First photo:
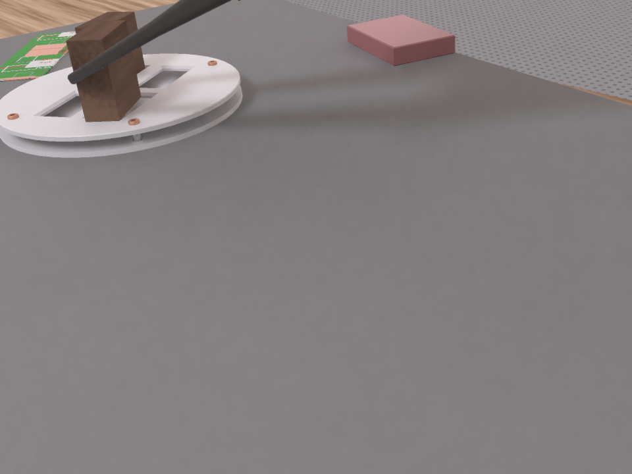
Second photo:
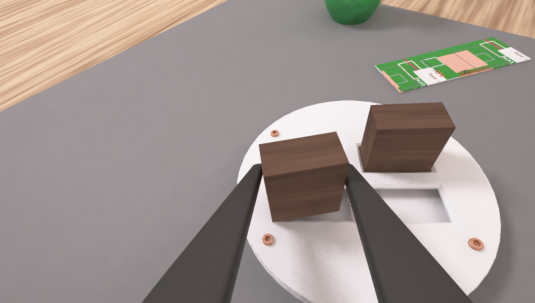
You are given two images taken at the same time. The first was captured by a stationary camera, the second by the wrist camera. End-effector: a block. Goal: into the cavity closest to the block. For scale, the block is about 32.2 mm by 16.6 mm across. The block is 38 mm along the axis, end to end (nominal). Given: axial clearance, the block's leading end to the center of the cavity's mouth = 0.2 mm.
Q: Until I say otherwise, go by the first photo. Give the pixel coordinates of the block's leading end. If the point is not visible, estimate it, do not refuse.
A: (114, 109)

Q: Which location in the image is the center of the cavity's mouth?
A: (121, 105)

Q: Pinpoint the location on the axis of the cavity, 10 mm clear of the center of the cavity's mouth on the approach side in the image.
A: (117, 85)

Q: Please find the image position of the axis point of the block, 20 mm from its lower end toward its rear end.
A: (105, 68)

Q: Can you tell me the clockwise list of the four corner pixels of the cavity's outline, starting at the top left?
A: (86, 117), (122, 92), (154, 93), (120, 118)

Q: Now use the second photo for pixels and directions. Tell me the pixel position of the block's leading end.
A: (302, 201)

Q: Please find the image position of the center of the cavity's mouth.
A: (314, 202)

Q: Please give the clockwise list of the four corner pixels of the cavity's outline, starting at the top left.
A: (280, 186), (348, 186), (353, 220), (279, 219)

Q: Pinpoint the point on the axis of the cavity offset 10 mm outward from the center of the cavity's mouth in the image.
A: (315, 191)

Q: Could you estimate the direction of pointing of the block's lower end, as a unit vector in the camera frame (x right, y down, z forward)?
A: [0.10, 0.64, 0.76]

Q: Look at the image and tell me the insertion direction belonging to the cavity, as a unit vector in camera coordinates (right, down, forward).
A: [0.10, 0.64, 0.76]

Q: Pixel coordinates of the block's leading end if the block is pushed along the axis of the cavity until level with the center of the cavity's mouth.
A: (302, 202)

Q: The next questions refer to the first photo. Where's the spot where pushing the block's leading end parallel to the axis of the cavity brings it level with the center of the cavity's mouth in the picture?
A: (114, 109)

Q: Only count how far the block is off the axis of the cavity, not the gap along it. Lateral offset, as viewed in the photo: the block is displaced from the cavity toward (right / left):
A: Left

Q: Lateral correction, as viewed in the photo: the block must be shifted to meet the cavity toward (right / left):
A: Right

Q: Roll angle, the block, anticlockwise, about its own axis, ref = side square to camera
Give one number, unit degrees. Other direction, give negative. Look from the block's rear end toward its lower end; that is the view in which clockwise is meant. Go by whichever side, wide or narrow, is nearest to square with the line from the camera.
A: -23

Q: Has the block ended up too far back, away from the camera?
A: No

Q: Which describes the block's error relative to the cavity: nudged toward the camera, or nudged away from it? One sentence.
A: It's nudged toward the camera.

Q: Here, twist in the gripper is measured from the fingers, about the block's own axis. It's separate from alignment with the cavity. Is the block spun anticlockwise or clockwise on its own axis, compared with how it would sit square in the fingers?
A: anticlockwise

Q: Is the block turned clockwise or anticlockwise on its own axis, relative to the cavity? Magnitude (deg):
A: 11 degrees anticlockwise

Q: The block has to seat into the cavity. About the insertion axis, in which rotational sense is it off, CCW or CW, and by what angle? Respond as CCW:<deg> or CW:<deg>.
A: CCW:11

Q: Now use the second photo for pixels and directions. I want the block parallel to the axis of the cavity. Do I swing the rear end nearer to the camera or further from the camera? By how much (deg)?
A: 0 degrees

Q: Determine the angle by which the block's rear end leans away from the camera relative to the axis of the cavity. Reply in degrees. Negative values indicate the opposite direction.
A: 0
